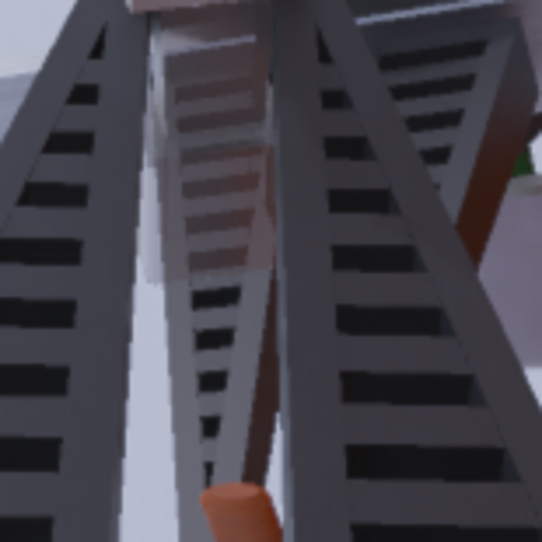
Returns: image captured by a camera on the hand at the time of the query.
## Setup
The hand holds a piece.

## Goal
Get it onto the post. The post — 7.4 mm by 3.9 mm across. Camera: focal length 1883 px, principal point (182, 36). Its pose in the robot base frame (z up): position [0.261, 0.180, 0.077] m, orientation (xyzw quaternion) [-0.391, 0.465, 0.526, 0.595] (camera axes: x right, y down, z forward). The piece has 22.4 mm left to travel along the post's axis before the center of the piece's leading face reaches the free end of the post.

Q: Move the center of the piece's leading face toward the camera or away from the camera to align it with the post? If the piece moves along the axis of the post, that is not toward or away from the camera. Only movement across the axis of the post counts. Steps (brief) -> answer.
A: Leading end at (206, 243), post at (232, 490)
Gap along the axis ≈ 22.4 mm
Pushed straight on, it lands at (267, 422)
Its miss has a component of 52.8 px away from the camera
Scale that way ≈ 6.99 px/mm
Offset = 52.8 / 6.99 = 7.6 mm
=> toward

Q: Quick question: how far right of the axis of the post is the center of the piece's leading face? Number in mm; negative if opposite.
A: 5.4

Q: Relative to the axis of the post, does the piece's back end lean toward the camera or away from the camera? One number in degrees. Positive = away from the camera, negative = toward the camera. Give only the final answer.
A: -9

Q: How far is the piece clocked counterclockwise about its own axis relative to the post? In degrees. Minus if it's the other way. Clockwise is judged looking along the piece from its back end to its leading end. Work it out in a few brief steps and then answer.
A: Across its leading end, its midline runs from (137, 252) to (274, 234)
Matched to the post, that would run from (140, 227) to (273, 259)
So it's rolled about 31° counterclockwise
=> 31

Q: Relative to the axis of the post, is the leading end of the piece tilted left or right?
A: left

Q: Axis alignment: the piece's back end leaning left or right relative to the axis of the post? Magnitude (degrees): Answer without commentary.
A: right, 15°

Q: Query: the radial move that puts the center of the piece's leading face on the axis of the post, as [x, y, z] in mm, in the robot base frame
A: [-6.1, -6.8, 1.8]

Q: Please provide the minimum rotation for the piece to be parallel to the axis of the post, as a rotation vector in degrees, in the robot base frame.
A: [-11, -13, 2]

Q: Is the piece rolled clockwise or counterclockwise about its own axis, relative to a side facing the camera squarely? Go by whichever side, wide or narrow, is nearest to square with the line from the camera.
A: counterclockwise

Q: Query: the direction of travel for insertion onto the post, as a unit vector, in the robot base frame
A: [-0.76, 0.64, -0.12]
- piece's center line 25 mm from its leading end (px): (210, 20)
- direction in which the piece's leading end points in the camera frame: [-0.01, 0.82, 0.57]
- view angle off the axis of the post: 48°
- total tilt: 17°
